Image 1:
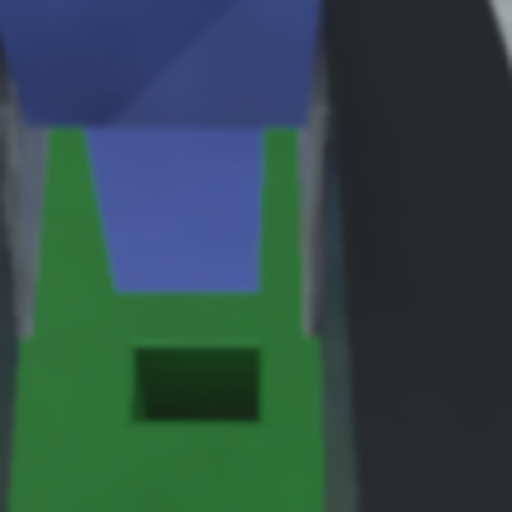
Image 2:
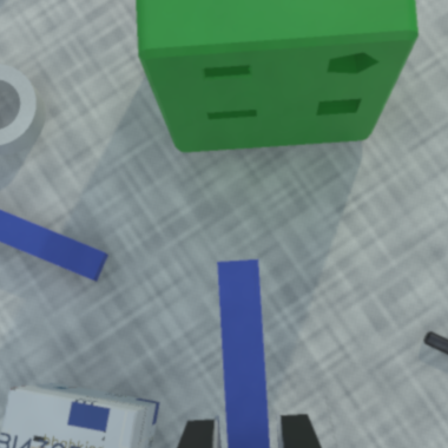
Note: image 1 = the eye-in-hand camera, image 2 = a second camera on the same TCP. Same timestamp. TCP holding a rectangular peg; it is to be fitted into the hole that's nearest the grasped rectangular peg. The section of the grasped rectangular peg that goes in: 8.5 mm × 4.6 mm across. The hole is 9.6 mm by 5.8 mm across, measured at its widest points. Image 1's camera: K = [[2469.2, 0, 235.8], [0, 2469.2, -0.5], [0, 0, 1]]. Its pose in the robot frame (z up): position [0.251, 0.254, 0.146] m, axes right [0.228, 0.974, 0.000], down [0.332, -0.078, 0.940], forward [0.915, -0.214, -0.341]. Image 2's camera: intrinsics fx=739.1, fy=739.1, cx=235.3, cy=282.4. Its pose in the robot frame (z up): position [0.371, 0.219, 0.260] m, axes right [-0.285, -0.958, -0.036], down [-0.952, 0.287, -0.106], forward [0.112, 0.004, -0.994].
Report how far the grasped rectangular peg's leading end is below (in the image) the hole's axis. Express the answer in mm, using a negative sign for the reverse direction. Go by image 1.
0.2

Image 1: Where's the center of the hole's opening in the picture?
[196, 382]

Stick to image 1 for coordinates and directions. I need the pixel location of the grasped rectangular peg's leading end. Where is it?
[186, 255]

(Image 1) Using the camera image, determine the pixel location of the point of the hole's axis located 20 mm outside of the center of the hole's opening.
[191, 325]

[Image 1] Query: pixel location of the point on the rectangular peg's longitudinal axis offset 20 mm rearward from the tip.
[180, 162]

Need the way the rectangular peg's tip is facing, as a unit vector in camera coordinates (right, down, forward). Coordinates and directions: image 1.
[0.00, 0.34, 0.94]

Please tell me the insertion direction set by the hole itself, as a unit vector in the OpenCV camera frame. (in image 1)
[0.00, 0.34, 0.94]

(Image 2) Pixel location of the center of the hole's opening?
[227, 72]

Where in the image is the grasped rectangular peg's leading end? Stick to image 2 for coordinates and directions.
[238, 261]

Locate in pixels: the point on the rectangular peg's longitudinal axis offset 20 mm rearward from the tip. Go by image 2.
[243, 359]

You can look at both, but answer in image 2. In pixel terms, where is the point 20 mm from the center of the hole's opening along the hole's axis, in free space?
[232, 164]

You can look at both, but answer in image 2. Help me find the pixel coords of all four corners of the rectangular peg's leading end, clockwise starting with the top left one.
[217, 261], [258, 259], [258, 262], [218, 264]

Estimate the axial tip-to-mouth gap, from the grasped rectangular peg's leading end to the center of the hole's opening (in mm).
40.6

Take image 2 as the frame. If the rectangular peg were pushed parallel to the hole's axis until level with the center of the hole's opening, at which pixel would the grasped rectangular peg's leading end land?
[226, 72]

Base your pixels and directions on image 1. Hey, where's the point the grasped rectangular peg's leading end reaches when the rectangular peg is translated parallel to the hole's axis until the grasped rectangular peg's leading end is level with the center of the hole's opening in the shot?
[197, 385]
